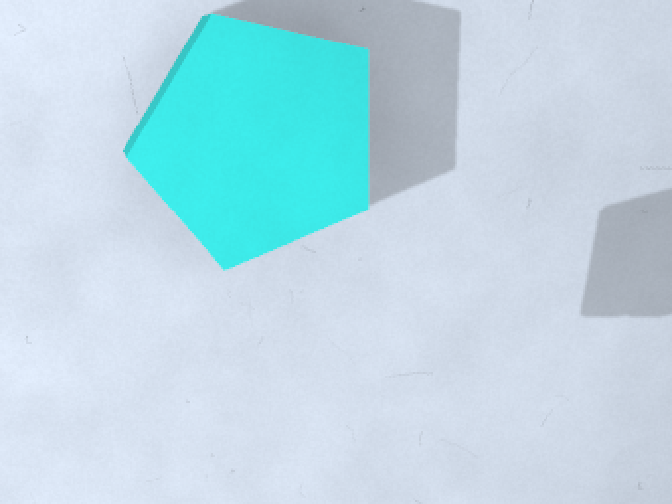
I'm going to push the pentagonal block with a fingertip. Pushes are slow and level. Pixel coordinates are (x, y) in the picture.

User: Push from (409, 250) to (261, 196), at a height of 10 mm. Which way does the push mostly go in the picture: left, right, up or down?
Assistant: left

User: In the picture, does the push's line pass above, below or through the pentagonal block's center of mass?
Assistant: Below it

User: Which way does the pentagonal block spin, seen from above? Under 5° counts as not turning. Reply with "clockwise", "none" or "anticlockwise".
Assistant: clockwise
